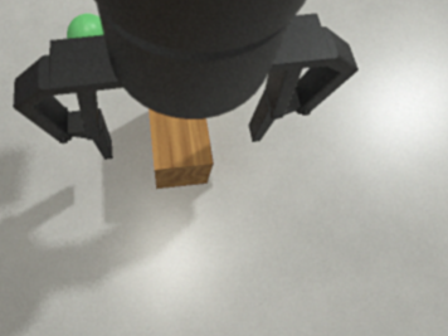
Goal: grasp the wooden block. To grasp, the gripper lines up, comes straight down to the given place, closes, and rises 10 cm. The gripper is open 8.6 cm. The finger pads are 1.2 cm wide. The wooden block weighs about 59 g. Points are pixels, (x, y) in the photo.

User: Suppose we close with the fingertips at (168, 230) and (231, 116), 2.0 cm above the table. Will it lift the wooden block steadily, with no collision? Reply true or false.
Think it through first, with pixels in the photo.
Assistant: Way in: clear.
The fingers overlap it by 2.9 cm from their tips.
They meet a corner or a slope.
That's too steep for friction to hold.
Answer: false
